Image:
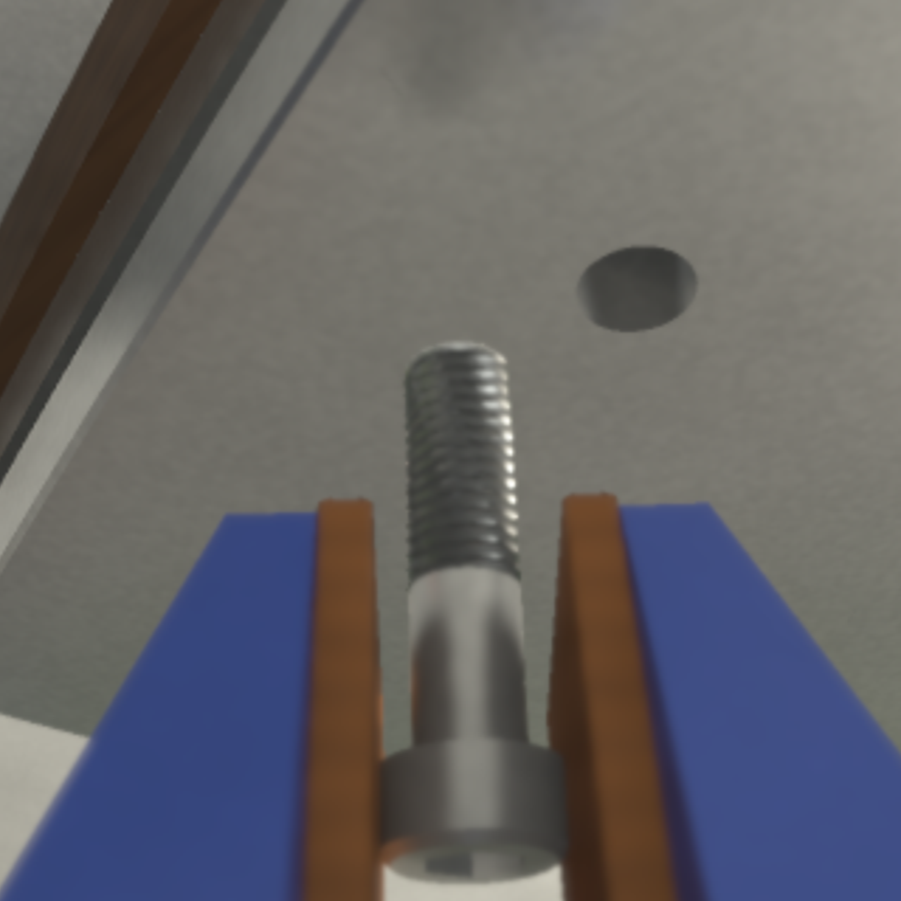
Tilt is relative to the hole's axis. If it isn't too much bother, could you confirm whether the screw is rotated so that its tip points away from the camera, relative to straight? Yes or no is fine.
No
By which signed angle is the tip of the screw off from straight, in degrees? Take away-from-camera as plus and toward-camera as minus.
-9°
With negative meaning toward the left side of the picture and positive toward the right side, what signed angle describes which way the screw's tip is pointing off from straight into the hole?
+2°
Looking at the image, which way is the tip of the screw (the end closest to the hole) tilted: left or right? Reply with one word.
right
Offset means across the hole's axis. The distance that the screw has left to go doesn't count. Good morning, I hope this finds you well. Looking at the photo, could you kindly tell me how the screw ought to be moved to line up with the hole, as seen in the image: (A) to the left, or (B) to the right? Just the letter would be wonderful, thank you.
B
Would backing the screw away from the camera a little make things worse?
No
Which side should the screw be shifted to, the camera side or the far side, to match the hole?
The far side, 6.3 mm.
